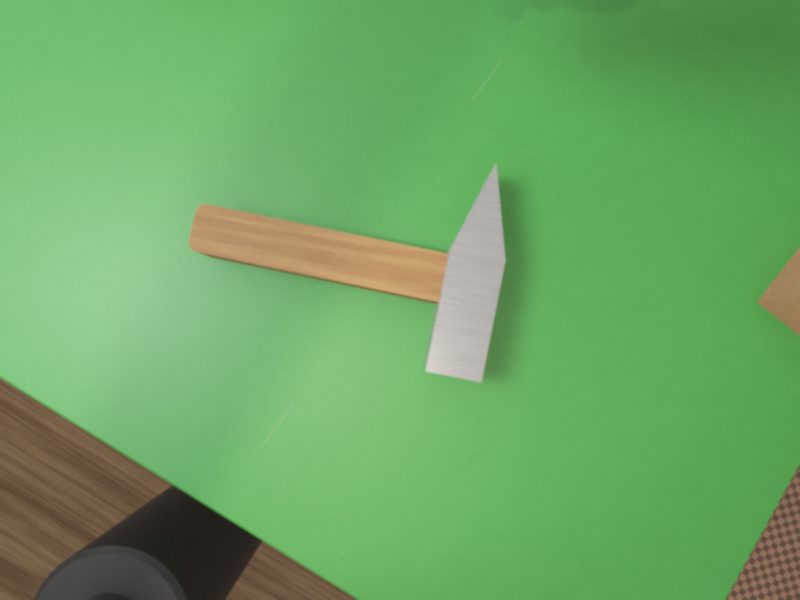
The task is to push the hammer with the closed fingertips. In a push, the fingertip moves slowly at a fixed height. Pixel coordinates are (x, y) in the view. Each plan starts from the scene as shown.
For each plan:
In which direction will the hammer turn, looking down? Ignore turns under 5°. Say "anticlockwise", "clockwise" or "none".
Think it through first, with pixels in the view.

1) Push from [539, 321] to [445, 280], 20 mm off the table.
Center of mass: [456, 288]
Looking along the push, its line passes 1 mm right of the center of mass.
That leaves almost no lever to turn it.
Answer: none

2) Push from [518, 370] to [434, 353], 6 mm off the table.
Center of mass: [456, 288]
Looking along the push, its line passes 39 mm left of the center of mass.
Pushing on the left turns it clockwise.
Answer: clockwise

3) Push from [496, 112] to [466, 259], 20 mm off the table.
Center of mass: [456, 288]
Looking along the push, its line passes 2 mm left of the center of mass.
The fingertip meets that side 63° from head-on, so it slides along it, and the force ends up left of the center of mass.
That turns it clockwise.
Answer: clockwise

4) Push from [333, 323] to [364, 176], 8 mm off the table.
Center of mass: [456, 288]
Looking along the push, its line passes 66 mm left of the center of mass.
Pushing on the left turns it clockwise.
Answer: clockwise

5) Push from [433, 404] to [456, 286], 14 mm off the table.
Center of mass: [456, 288]
The line of the push goes through the center of mass.
That leaves almost no lever to turn it.
Answer: none
